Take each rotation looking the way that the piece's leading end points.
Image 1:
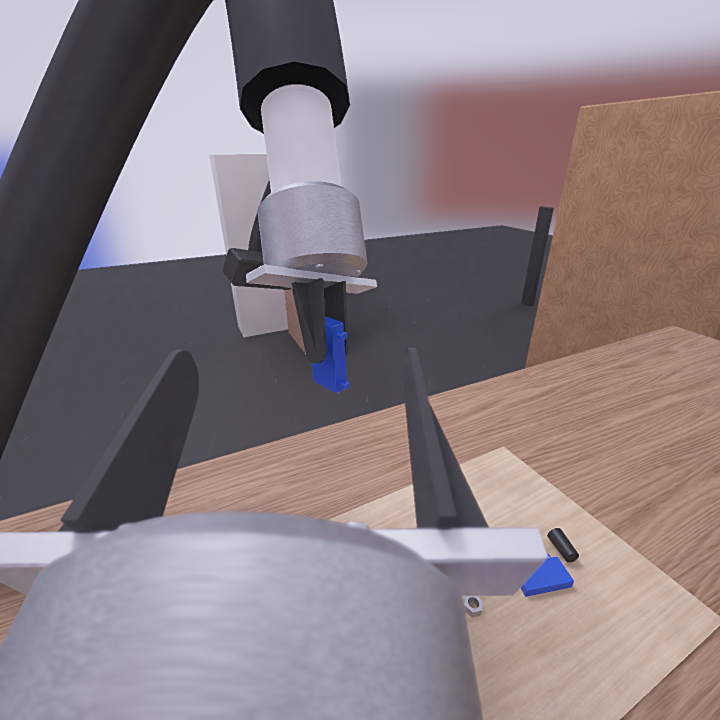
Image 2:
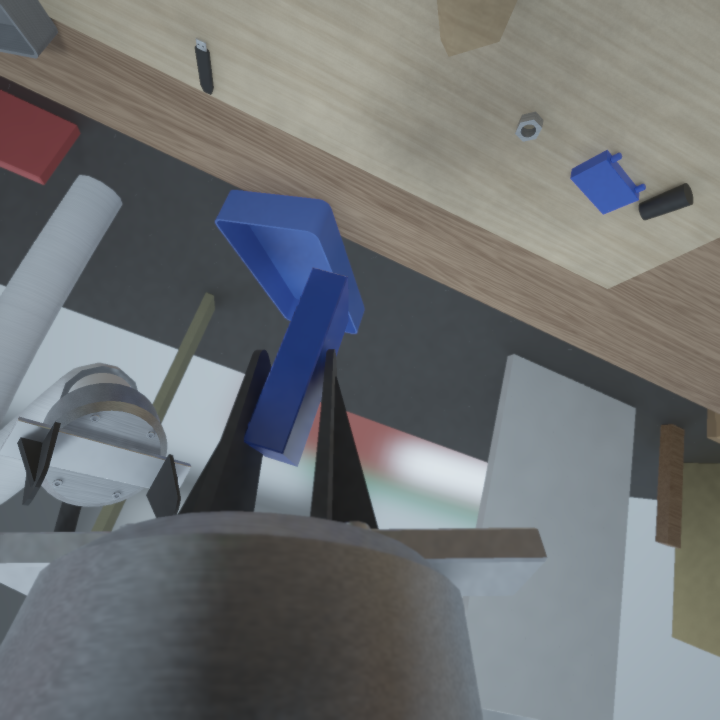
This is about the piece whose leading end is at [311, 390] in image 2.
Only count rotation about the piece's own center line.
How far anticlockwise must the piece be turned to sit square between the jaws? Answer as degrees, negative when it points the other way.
17
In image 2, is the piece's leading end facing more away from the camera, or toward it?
Away
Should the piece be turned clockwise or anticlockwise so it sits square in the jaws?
Anticlockwise
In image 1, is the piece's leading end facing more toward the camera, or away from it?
Toward
